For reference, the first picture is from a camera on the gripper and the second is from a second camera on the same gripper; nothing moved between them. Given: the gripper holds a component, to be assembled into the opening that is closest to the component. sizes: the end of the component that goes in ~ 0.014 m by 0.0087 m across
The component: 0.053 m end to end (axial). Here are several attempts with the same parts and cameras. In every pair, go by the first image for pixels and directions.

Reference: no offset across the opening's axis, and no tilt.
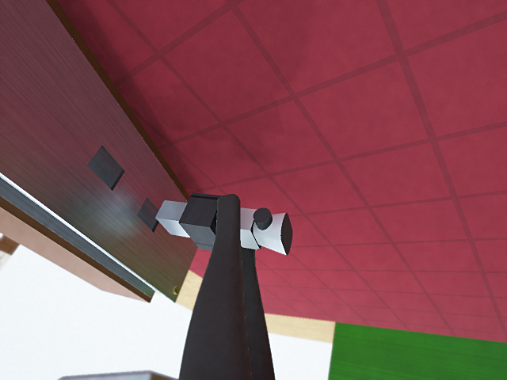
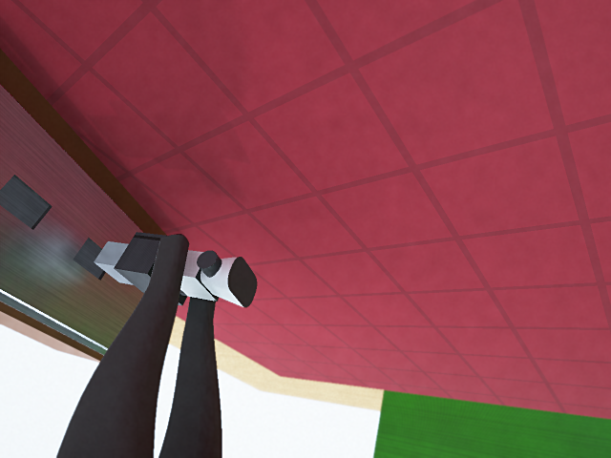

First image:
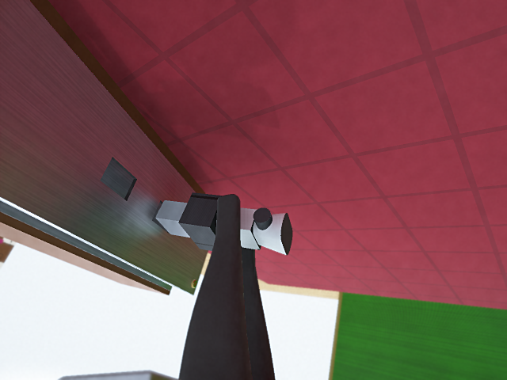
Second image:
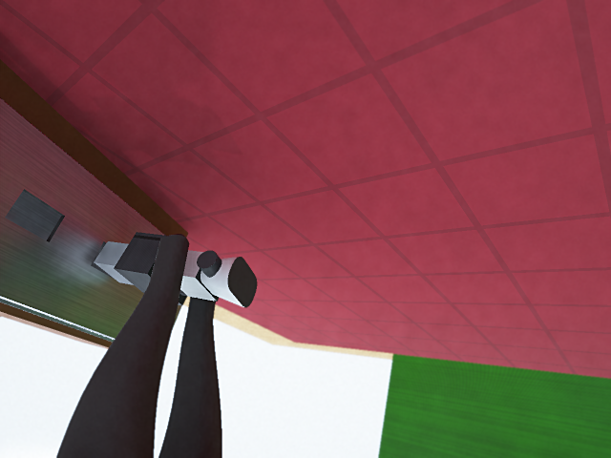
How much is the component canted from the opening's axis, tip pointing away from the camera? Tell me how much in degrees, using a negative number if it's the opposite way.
0
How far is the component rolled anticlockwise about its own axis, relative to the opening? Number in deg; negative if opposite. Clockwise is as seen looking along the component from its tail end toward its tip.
-7
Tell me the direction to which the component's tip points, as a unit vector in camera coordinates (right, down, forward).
[-0.93, -0.09, 0.35]
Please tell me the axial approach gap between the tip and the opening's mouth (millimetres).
2.1 mm
